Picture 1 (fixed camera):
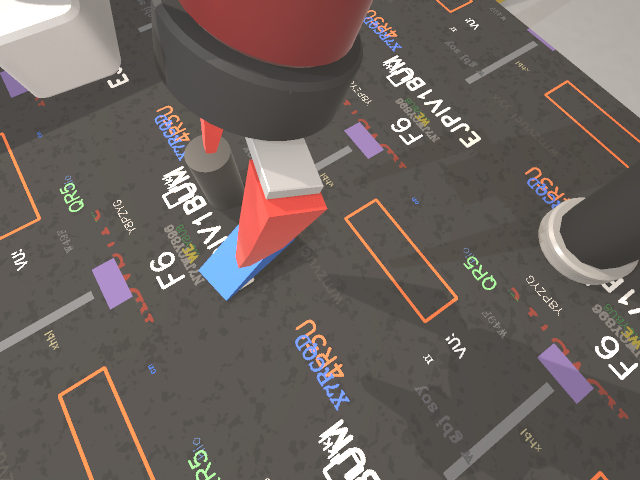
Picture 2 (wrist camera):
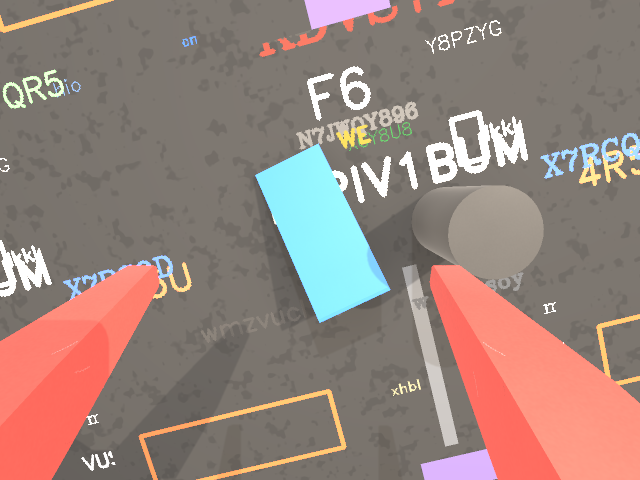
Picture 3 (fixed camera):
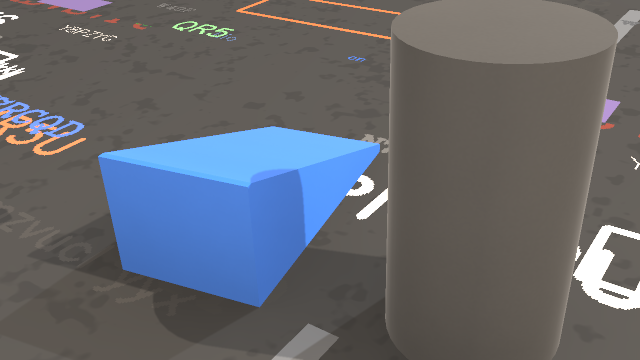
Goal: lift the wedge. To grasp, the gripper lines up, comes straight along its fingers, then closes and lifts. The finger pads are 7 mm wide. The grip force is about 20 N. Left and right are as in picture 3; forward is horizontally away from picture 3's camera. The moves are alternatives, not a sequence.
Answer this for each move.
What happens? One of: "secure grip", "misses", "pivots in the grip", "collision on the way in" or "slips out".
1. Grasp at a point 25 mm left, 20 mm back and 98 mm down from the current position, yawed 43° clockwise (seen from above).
slips out
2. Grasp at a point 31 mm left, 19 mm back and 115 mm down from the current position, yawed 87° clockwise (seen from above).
collision on the way in
